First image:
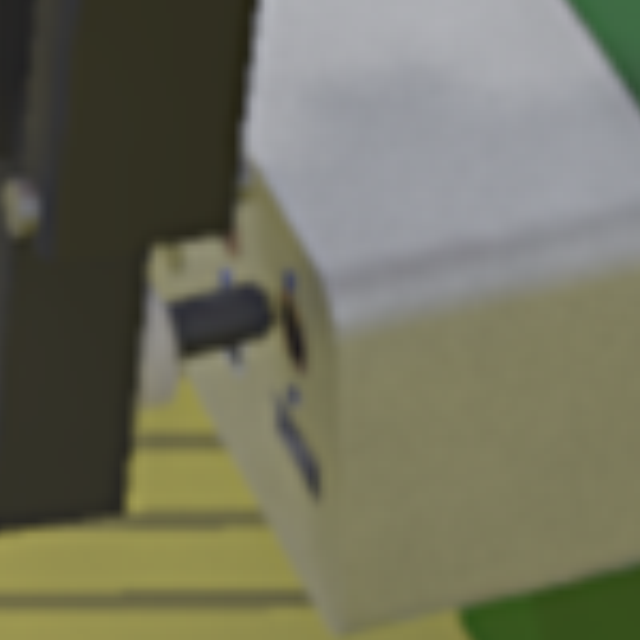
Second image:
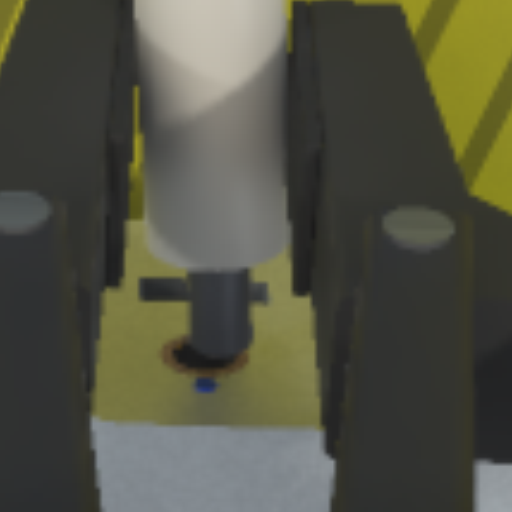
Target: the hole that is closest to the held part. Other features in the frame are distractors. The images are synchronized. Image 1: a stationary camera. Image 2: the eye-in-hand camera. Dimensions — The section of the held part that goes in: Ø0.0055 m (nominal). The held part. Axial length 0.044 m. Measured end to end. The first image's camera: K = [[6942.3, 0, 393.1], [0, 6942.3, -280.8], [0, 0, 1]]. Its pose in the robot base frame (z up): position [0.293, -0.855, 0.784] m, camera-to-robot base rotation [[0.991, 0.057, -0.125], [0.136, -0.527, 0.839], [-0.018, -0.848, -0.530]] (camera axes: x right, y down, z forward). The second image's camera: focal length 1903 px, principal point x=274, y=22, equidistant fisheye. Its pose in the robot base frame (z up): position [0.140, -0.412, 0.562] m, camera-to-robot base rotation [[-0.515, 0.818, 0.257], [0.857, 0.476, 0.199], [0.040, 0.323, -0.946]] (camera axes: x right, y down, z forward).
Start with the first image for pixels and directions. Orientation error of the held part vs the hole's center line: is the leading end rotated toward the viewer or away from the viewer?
away
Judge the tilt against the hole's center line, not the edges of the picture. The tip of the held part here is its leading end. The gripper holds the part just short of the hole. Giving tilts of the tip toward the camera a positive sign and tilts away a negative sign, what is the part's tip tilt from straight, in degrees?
-5°
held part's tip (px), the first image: x=265, y=307
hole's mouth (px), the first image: x=293, y=332
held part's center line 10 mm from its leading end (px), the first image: x=161, y=334
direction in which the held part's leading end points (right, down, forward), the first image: [0.91, -0.21, 0.36]
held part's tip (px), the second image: x=221, y=348
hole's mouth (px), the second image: x=204, y=355
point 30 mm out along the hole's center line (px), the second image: x=219, y=38
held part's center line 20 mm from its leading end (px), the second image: x=214, y=141
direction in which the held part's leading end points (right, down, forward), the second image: [0.02, 0.94, 0.35]
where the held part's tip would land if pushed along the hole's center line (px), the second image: x=220, y=368
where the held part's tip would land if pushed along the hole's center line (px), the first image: x=287, y=302
